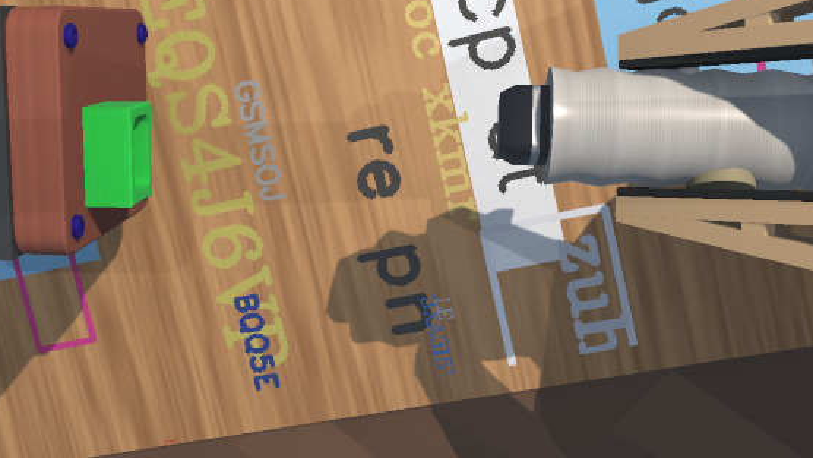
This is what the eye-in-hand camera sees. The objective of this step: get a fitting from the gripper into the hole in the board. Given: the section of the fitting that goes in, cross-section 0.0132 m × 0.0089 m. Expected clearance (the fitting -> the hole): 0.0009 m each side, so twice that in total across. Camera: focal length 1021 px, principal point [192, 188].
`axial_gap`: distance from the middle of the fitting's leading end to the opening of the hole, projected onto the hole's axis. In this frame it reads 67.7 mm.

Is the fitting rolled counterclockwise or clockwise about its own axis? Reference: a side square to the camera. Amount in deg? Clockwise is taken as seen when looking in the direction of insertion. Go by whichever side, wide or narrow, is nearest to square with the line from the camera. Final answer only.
21° clockwise
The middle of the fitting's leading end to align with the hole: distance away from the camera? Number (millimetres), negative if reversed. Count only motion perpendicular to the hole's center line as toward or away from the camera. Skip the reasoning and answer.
1.2
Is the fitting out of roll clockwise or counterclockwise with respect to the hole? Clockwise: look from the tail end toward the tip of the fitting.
clockwise
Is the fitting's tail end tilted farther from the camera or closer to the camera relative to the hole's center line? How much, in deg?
1° closer
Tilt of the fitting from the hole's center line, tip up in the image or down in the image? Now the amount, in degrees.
1° up
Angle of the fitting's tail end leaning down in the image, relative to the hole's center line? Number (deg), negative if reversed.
1
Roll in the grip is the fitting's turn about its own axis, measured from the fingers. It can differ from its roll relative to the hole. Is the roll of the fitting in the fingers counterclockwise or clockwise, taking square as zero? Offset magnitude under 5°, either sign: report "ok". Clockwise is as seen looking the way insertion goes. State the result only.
clockwise
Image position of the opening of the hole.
[141, 153]
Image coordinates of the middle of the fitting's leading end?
[498, 124]
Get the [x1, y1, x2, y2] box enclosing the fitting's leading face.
[496, 90, 500, 158]
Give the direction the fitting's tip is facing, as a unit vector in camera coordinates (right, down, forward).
[-0.97, -0.04, 0.24]
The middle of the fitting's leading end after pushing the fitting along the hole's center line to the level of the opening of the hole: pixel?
[140, 123]
